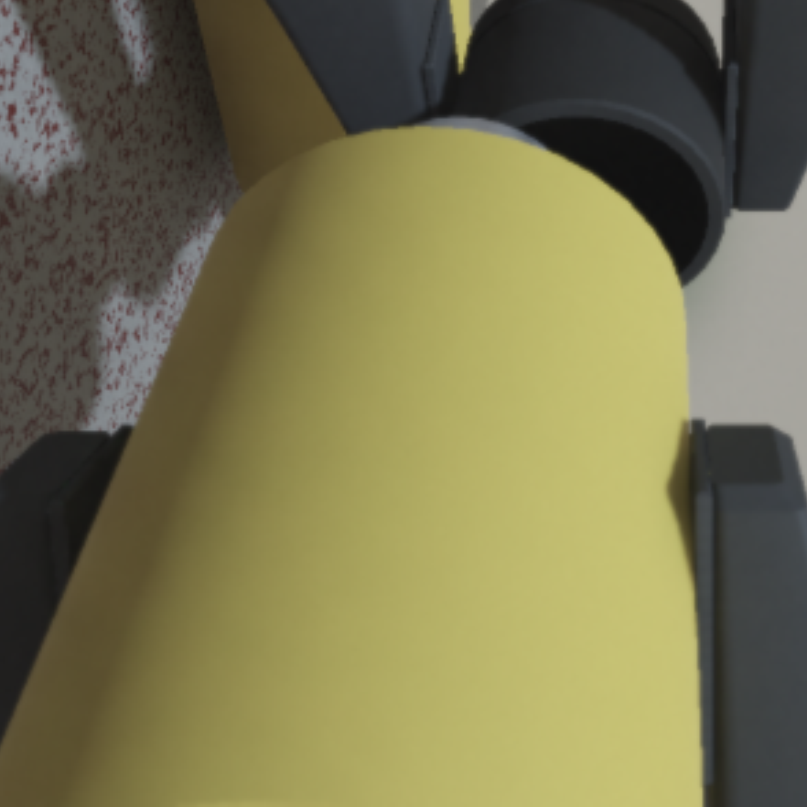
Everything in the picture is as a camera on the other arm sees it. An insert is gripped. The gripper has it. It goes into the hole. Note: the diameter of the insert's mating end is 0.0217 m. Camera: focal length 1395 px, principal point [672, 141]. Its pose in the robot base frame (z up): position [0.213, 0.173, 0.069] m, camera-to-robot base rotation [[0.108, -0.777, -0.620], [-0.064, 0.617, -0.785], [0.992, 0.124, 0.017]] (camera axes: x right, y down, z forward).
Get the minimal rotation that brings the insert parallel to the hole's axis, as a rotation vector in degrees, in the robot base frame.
[0, 0, 5]
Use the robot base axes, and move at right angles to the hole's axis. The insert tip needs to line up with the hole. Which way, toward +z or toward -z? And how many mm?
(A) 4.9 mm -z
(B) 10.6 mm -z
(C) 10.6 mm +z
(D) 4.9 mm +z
C
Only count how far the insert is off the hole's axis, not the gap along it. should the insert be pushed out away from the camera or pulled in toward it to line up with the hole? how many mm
pushed out away from the camera, 1.5 mm
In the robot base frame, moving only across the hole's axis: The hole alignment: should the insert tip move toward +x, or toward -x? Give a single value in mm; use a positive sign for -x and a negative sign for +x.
2.0
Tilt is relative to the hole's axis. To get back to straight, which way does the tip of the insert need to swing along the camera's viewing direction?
Toward the camera
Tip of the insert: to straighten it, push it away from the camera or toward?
Toward
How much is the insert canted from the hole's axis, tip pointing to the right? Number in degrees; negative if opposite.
0
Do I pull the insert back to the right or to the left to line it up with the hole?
right
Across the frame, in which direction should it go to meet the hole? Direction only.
right
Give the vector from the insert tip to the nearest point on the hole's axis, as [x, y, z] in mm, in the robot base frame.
[-2.0, -0.7, 10.6]
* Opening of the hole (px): [581, 217]
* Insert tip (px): [466, 210]
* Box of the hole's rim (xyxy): [454, 117, 707, 306]
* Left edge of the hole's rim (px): [454, 202]
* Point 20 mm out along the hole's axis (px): [569, 375]
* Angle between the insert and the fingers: 68 degrees
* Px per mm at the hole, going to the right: 10.5
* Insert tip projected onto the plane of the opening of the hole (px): [470, 191]
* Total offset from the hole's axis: 10.8 mm
